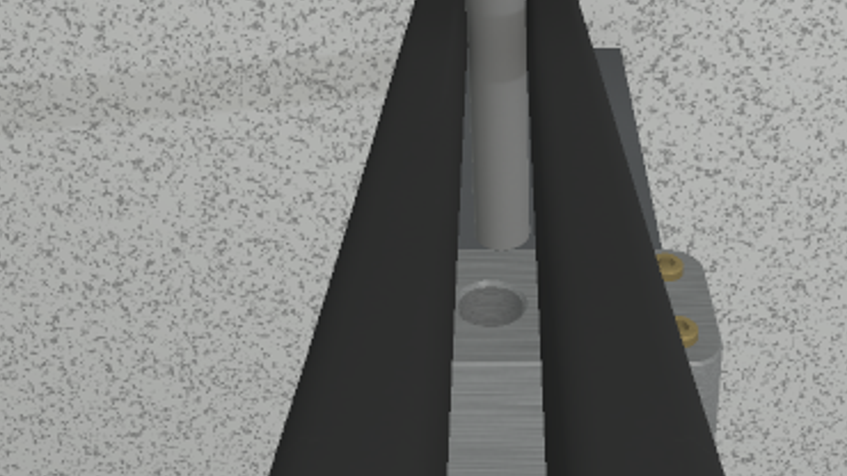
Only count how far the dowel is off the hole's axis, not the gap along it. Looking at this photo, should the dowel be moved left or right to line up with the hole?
It should be moved left.
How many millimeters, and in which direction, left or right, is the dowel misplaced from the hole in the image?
1.5 mm, right
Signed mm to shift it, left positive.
1.5 mm
